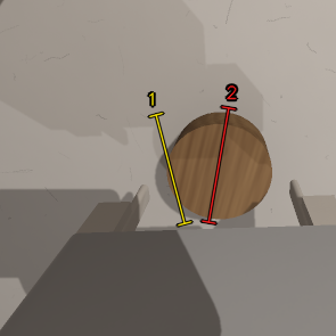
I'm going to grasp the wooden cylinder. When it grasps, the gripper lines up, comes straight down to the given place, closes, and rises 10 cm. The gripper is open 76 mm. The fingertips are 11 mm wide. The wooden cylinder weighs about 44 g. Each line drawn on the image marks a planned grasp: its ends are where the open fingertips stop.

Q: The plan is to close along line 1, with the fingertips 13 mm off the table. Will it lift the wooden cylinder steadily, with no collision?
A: No
